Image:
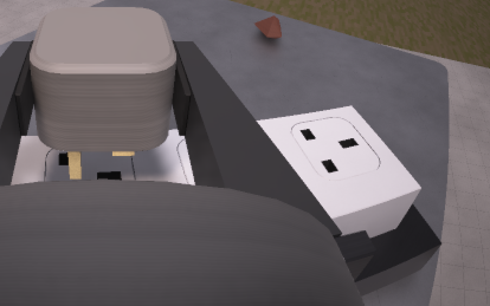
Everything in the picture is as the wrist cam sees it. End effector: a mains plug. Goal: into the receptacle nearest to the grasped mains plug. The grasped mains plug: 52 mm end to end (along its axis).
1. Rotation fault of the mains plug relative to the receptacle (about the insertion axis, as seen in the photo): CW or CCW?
CW
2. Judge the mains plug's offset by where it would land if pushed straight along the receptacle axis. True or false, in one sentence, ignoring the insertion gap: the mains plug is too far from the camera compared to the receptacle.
True, it is too far from the camera.
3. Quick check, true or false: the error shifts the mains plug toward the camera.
False
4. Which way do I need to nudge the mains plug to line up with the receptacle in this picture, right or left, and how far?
Left, 5.1 mm
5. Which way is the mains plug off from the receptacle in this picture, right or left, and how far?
Right, 5.1 mm
